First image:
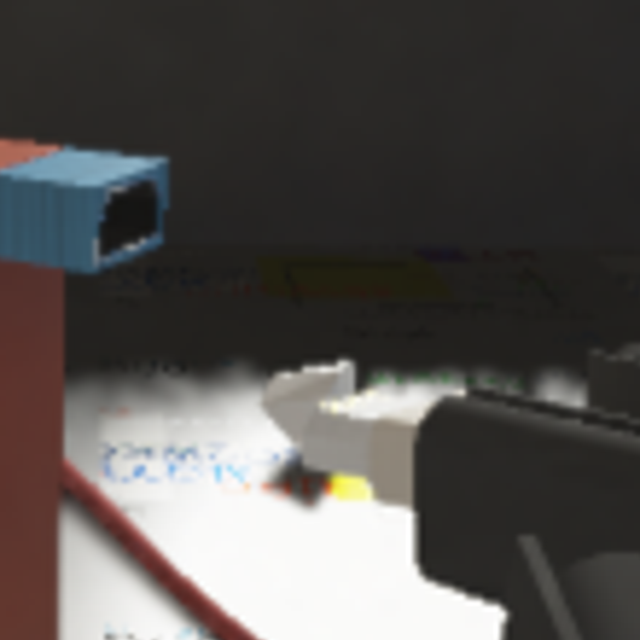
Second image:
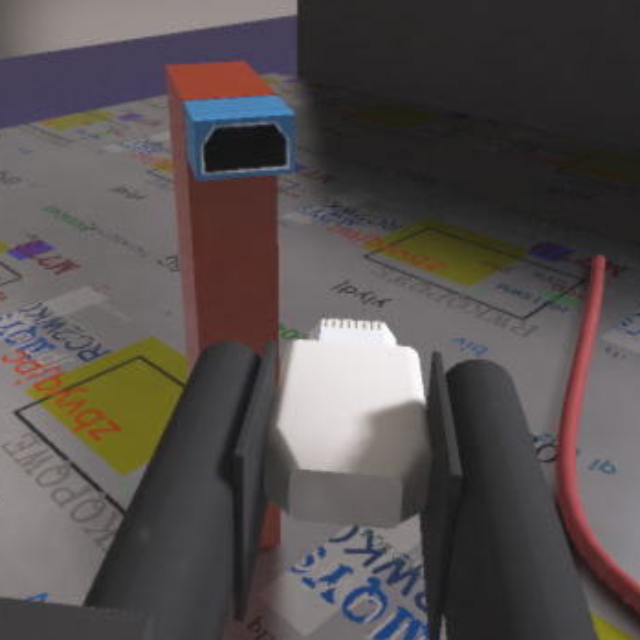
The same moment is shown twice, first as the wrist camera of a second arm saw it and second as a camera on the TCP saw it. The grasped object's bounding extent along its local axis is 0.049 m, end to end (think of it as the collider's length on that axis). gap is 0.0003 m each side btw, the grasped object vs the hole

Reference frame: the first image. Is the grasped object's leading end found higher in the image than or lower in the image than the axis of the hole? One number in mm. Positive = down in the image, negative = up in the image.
23.6

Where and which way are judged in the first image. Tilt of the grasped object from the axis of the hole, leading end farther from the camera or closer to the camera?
farther

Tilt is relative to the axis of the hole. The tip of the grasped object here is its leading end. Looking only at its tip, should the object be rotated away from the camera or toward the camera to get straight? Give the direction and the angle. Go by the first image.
Toward the camera, 20°

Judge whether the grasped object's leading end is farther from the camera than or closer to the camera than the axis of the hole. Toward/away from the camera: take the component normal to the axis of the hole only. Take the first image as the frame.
farther

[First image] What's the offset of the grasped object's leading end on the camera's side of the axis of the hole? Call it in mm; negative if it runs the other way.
-22.7

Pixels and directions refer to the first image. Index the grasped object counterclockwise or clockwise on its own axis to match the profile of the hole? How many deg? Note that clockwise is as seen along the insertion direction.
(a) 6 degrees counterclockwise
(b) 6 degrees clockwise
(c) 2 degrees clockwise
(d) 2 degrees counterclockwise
d
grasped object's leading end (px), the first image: [341, 427]
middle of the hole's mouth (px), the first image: [130, 216]
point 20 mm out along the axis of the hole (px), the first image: [264, 235]
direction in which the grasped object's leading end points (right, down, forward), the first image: [-0.56, -0.16, 0.81]
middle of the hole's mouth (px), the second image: [245, 147]
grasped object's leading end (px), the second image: [351, 339]
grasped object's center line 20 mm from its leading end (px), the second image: [349, 390]
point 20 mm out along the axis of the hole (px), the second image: [267, 181]
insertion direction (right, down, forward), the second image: [-0.21, -0.45, 0.87]
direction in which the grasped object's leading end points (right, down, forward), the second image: [0.12, -0.36, 0.93]
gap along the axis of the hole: 26.8 mm
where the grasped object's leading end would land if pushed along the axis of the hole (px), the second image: [313, 277]
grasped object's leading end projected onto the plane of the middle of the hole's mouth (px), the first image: [171, 391]
